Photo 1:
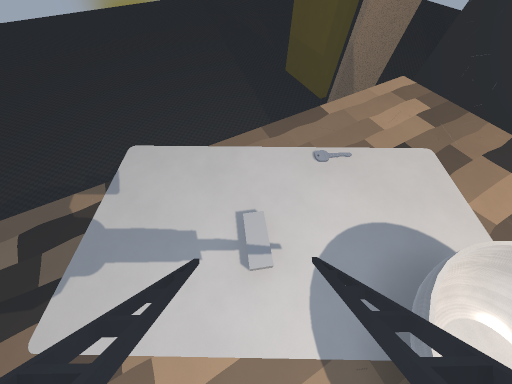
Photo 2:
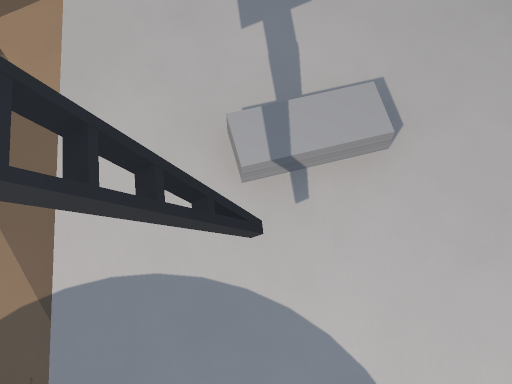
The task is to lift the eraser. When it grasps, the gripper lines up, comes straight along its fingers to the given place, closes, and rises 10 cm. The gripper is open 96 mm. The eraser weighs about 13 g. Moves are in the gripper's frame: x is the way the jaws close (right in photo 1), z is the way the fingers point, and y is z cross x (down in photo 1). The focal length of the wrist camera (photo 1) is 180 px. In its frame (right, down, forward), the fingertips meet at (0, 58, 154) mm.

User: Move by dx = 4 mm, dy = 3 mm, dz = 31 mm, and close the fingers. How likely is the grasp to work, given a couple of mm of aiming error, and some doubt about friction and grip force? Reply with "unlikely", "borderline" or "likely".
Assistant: likely
